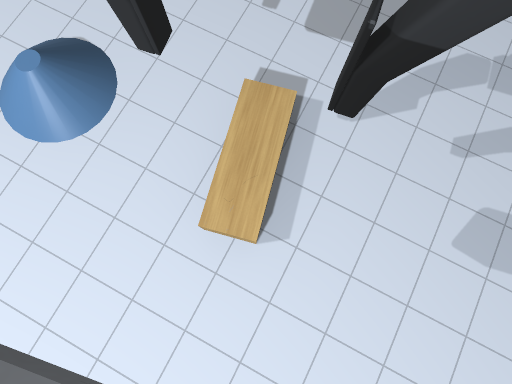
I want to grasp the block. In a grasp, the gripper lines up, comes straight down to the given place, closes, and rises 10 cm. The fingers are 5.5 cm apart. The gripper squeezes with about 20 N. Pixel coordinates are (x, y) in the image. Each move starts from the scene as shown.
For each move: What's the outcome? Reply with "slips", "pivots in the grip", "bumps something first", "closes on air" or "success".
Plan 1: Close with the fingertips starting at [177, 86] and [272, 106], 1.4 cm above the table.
bumps something first
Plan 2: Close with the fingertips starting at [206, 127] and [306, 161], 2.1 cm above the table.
closes on air
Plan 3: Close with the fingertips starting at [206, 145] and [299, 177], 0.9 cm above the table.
success
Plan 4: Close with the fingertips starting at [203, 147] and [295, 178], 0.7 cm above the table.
success
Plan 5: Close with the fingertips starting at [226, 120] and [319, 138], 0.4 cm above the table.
success
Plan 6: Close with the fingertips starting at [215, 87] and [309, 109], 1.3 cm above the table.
success
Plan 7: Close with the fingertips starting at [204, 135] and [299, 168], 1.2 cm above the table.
success
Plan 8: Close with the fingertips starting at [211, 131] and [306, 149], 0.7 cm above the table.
success
